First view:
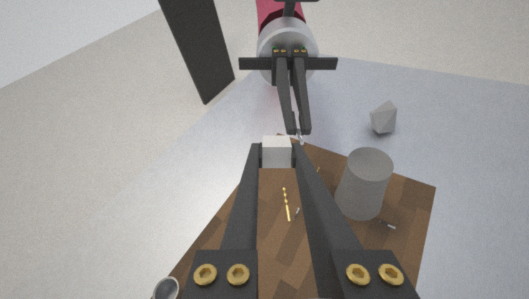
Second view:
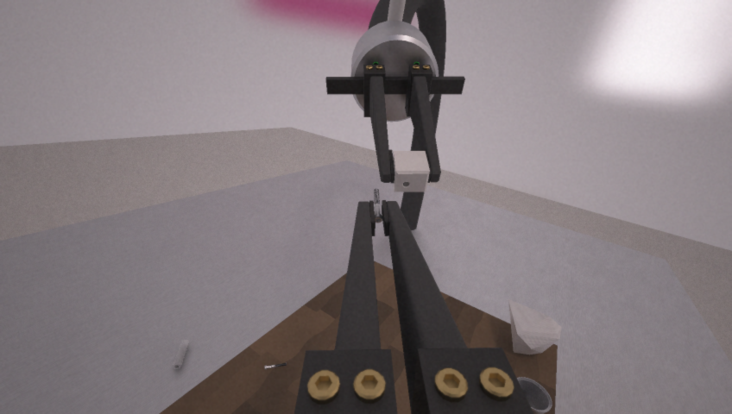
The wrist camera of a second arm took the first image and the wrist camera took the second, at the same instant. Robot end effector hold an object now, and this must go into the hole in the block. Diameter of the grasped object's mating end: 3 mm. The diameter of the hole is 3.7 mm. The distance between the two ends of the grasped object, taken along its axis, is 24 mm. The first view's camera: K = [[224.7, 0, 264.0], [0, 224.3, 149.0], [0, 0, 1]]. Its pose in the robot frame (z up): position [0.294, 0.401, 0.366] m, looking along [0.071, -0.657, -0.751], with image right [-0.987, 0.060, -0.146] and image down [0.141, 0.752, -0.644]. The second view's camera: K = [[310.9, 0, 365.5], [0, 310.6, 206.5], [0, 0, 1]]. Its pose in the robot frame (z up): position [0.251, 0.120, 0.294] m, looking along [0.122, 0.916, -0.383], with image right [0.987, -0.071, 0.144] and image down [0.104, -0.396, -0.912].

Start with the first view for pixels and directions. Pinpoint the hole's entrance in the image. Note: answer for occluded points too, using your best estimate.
(279,146)
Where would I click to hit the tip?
(301,143)
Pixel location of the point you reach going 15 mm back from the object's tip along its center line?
(299,135)
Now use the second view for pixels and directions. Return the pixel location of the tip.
(376,190)
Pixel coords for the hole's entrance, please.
(406,184)
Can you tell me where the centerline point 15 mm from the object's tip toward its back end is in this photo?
(377,208)
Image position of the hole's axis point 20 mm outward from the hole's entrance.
(410,209)
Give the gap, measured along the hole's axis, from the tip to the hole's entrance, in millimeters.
4.4
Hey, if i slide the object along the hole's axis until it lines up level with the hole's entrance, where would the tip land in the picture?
(376,184)
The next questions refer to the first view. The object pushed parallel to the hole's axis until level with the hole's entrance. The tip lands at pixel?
(302,146)
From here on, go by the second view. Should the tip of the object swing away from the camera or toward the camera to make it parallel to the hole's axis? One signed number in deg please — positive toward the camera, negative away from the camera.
2
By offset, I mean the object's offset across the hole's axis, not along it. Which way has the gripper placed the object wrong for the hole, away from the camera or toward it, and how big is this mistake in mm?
Toward the camera, 2.4 mm.
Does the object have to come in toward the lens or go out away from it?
out
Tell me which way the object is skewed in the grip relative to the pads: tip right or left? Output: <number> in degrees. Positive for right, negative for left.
0
